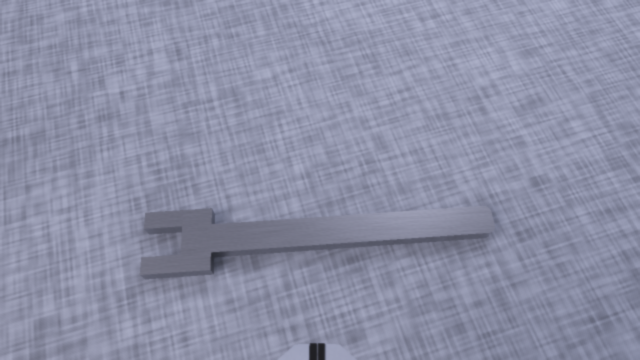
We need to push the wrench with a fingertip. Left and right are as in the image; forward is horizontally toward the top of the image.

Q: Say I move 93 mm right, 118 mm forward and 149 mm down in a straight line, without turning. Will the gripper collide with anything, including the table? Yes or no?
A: Yes
